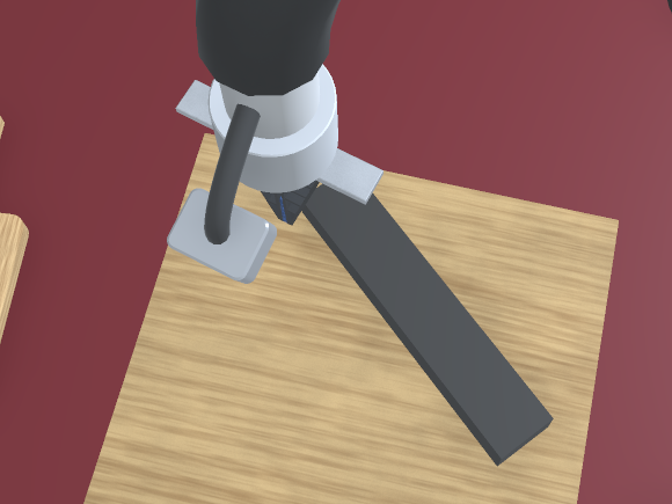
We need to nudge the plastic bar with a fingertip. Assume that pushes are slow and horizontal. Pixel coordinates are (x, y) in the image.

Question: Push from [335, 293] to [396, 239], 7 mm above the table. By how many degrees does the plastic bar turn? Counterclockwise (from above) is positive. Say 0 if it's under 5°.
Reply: -24
